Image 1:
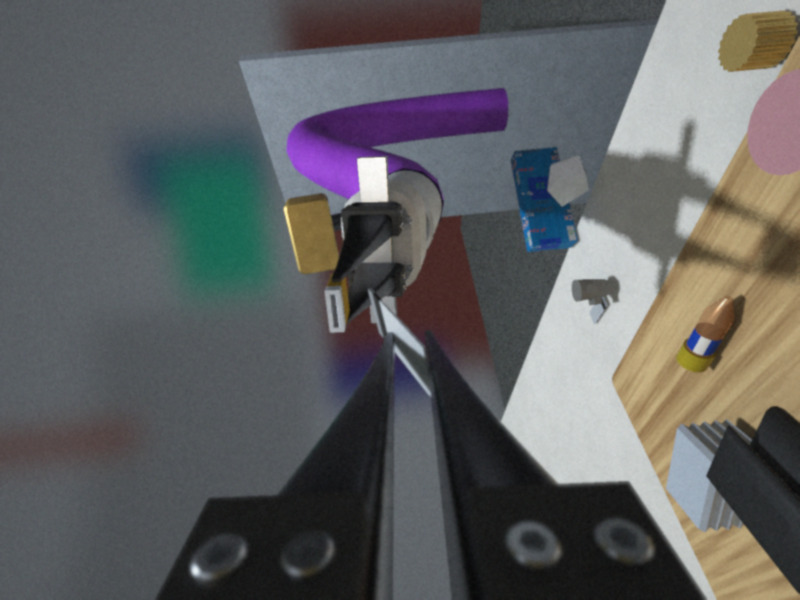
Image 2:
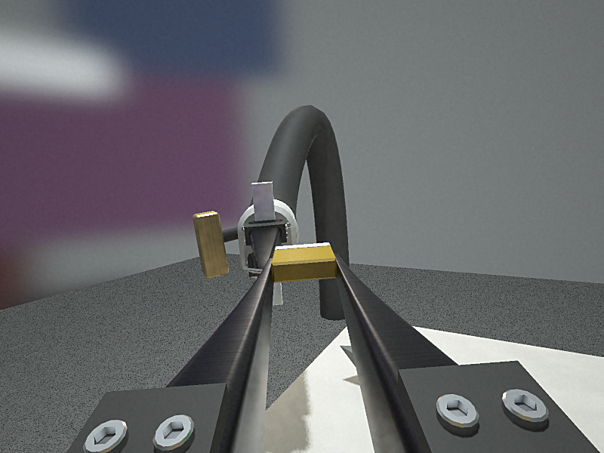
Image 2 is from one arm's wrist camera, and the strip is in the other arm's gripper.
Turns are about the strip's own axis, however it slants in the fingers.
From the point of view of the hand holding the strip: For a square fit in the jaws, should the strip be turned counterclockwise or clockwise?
Clockwise
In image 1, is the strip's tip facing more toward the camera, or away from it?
Away
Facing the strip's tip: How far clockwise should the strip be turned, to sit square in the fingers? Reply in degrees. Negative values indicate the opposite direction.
-9.2
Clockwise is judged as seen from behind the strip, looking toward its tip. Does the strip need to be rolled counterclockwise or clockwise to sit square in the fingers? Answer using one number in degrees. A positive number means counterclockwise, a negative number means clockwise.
-9.2
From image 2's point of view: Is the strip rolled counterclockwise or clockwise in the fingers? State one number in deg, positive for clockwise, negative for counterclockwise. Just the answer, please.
9.2
